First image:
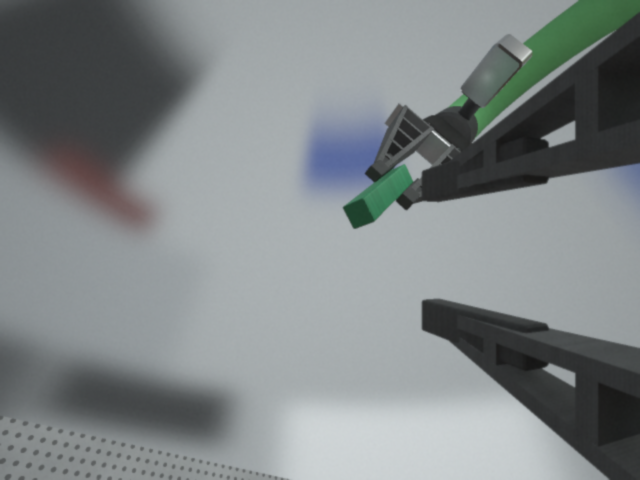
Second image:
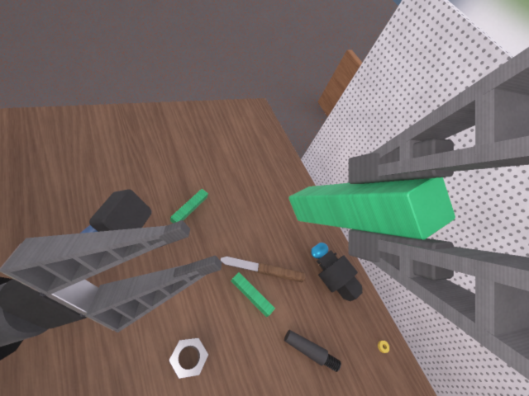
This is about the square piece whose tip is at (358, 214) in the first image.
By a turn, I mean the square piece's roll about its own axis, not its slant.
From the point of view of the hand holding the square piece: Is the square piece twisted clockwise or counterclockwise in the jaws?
counterclockwise

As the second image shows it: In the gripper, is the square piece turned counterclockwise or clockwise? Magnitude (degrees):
counterclockwise, 24°

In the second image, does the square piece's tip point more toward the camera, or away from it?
away

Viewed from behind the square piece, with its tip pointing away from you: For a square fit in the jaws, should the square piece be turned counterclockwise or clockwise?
clockwise
